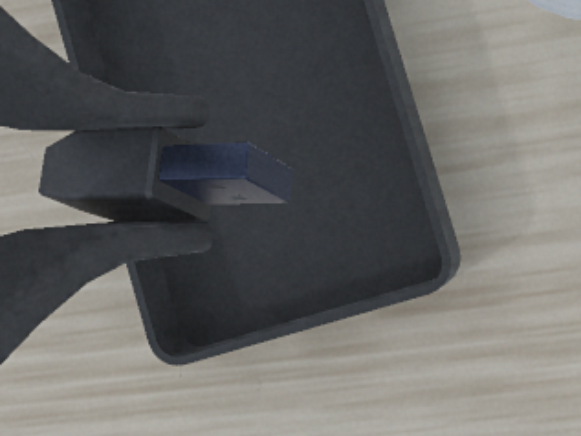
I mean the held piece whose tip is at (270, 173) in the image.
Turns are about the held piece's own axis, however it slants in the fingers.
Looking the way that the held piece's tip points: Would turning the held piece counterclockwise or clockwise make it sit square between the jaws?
clockwise
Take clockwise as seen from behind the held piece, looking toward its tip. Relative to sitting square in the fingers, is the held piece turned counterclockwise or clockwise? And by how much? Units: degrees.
counterclockwise, 16°
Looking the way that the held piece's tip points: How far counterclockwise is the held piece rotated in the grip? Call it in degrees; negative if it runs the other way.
+16
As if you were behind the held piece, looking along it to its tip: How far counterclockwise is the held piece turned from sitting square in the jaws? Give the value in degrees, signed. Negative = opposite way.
+16
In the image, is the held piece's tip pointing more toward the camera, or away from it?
toward
